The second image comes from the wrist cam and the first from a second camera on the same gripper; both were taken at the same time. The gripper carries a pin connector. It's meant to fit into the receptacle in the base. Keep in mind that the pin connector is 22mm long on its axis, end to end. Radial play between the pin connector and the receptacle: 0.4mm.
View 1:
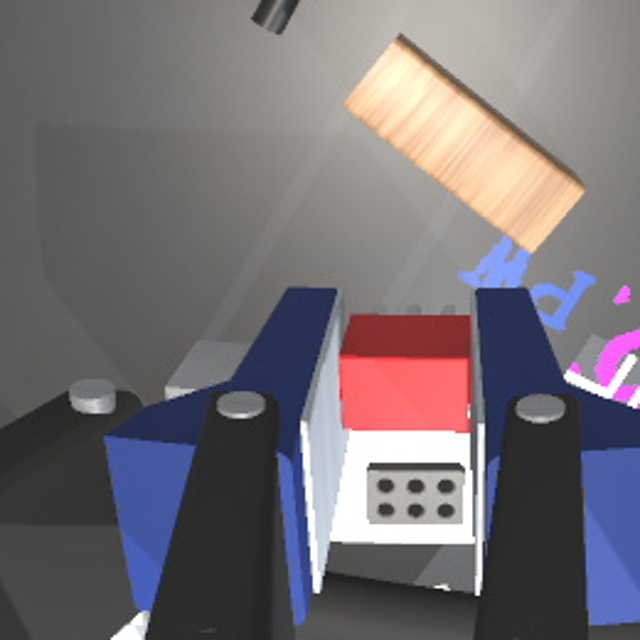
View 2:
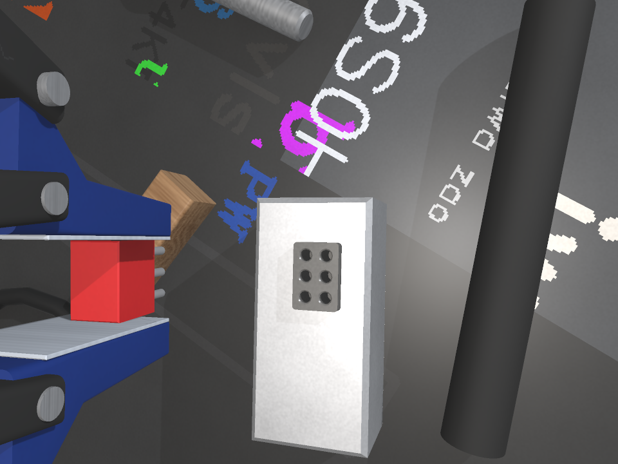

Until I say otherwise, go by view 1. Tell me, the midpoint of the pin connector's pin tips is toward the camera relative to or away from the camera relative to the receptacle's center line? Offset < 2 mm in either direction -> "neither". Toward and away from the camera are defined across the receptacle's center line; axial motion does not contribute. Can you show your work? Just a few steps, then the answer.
View 1: tip at [414, 325], receptacle at [415, 499]
View 2: tip at [151, 271], receptacle at [315, 276]
Let g be the gap along the axis, d the offset away from view 1's camera, and s the offset to the right in view 1
s ≈ -2.1 mm
In view 1 it looks -25.8 mm out along the axis: 0.53 g + 0.85 d + 0.01 s = -25.8
In view 2 it looks 38.0 mm out along the axis: 0.29 g - 0.9 d - 0.32 s = 38.0
Solving: g = 11.8 mm, d = -37.7 mm
So: Toward
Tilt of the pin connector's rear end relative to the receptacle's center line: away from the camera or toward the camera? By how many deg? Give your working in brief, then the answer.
Tip at [414, 325]
20 mm back along its center line: [404, 391]
If it were straight, that would be at [409, 381]
The difference has a component of 10.4 px away from the camera
At about 6.91 px/mm, that's 10.4 / 6.91 = 1.5 mm
Its rear end leans asin(1.5 / 20) = 4° that way, so its tip points toward the camera
So: 4° away
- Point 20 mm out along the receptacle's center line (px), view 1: [411, 564]
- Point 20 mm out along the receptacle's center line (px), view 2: [286, 283]
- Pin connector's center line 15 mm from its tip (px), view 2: [113, 278]
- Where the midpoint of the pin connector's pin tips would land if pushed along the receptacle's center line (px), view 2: [178, 268]
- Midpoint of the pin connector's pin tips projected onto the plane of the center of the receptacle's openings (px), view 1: [417, 299]
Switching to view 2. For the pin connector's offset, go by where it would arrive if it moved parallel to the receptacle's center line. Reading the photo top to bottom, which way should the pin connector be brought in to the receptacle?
Toward the bottom
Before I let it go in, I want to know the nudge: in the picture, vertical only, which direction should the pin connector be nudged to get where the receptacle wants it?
Down
